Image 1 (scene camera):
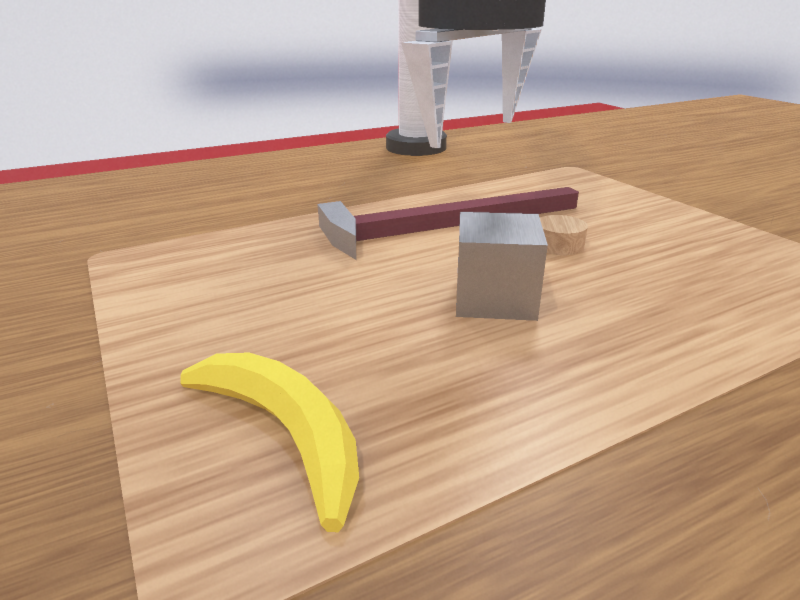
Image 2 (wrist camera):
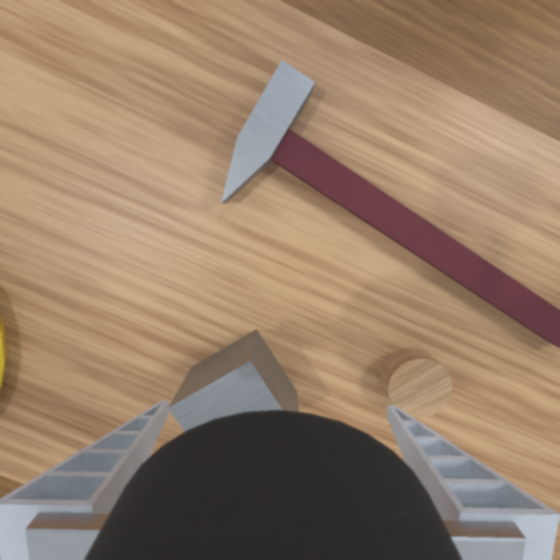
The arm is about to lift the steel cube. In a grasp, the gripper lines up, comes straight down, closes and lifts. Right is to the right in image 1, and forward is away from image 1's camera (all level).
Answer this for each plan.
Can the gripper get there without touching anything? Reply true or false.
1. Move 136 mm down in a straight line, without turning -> false
